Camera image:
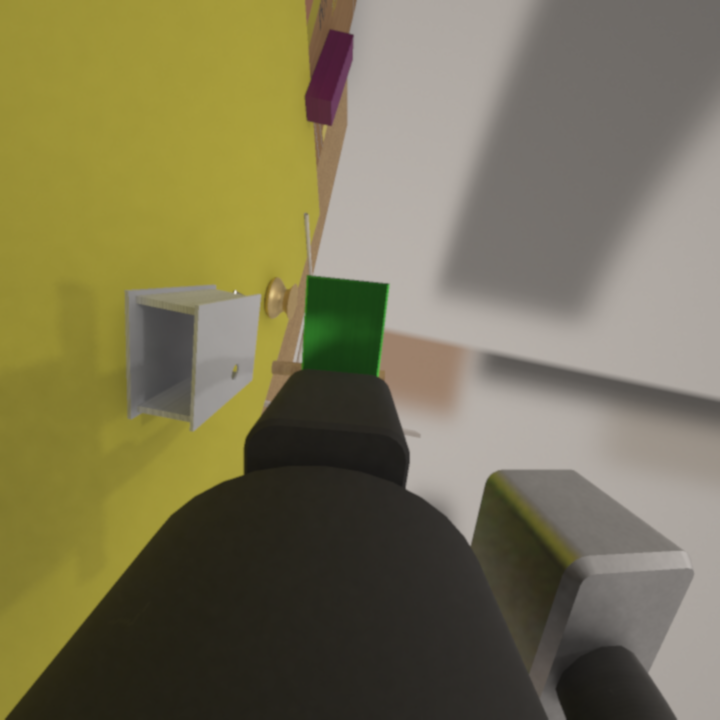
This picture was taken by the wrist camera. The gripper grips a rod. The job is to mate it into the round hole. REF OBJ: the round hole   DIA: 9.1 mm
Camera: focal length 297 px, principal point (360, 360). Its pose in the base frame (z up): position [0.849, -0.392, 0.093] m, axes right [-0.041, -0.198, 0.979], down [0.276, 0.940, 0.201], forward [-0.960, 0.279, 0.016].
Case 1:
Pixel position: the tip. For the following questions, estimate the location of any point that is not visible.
(273, 367)

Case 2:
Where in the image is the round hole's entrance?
(235, 372)

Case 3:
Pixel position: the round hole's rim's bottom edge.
(233, 380)

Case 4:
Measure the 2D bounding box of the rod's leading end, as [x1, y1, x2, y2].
[271, 360, 275, 374]

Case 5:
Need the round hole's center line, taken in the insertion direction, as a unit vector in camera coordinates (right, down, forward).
[-0.98, -0.20, -0.02]

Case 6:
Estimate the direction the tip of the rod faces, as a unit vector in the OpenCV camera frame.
[-0.99, -0.09, -0.03]

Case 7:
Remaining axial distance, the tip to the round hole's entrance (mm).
15.1 mm

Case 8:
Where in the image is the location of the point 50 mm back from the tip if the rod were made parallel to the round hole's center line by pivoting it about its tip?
(352, 383)

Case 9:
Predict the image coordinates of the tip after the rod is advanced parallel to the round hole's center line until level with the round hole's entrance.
(249, 362)

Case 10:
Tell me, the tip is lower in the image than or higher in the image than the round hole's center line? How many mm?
higher, 7.2 mm

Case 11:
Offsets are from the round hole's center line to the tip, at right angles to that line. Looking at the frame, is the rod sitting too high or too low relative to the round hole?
Too high

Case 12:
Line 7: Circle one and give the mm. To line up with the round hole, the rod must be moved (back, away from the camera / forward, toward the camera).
Forward, toward the camera, 16.9 mm

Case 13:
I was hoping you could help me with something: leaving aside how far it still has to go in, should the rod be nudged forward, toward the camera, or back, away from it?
forward

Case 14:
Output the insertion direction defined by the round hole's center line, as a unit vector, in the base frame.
[0.00, 0.00, -1.00]

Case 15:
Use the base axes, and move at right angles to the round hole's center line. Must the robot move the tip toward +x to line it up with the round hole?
yes

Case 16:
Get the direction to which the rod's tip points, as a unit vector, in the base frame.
[0.05, 0.10, -0.99]

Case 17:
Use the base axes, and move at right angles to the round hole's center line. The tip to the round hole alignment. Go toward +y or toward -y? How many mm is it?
+y, 0.3 mm

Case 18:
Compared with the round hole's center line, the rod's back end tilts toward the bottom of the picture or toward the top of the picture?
up

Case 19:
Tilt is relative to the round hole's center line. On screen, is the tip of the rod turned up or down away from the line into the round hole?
down
